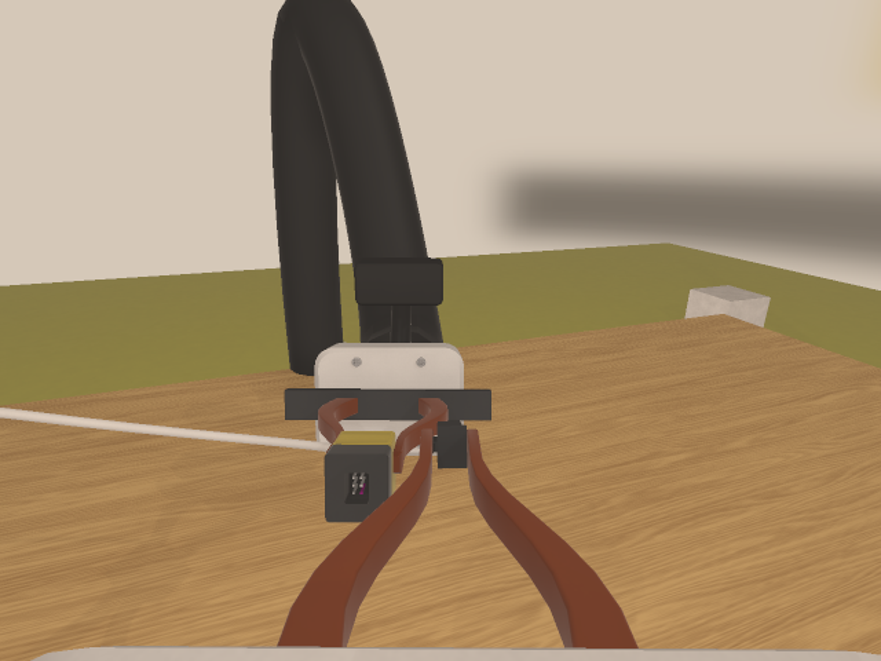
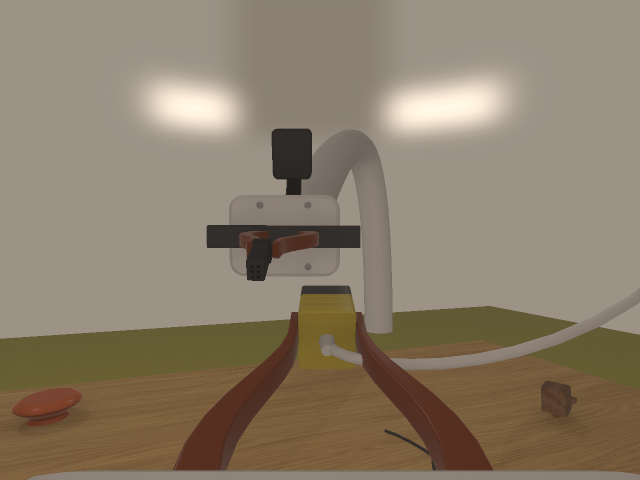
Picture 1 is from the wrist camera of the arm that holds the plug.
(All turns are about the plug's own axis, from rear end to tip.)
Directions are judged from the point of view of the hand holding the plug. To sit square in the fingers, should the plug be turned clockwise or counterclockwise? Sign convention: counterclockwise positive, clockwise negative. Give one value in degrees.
-1.4
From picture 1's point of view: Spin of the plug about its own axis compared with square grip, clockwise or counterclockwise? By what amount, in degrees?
1.4 degrees counterclockwise
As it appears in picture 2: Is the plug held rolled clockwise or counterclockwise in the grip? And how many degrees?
1.4 degrees clockwise
